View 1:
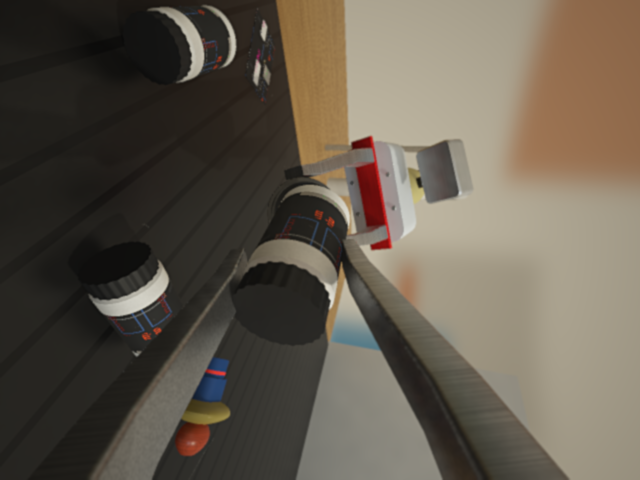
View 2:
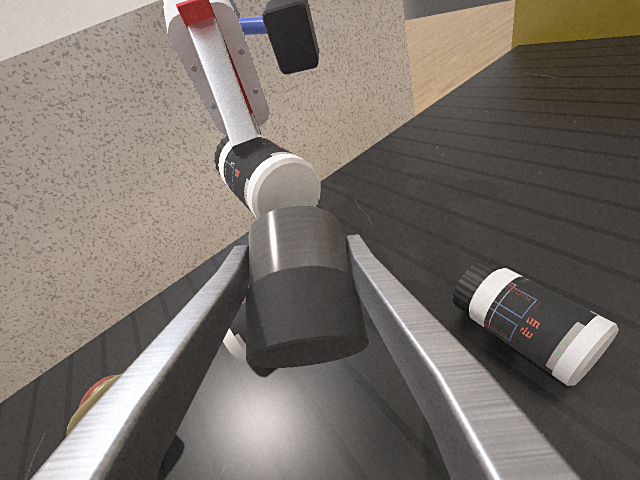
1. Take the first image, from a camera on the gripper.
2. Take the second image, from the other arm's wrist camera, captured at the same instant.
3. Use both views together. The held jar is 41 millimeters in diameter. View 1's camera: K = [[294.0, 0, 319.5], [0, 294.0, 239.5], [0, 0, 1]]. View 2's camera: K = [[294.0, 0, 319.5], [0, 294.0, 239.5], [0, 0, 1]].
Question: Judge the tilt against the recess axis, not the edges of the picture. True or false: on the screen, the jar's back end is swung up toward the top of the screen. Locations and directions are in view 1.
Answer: False
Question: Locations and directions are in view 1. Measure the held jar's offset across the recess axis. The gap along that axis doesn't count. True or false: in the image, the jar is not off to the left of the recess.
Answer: True
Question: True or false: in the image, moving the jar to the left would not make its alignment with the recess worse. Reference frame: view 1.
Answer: True
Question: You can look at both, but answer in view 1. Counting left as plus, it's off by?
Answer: -7 mm
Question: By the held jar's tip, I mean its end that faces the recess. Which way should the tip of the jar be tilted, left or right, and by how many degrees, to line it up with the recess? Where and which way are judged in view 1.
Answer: Left, 14 degrees
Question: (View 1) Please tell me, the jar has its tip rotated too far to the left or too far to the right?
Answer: Too far to the right.
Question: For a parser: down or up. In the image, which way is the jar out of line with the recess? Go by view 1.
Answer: up
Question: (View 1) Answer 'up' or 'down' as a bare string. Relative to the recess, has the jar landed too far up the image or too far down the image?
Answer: up
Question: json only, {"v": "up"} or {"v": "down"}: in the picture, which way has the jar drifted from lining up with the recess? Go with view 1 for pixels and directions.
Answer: {"v": "up"}
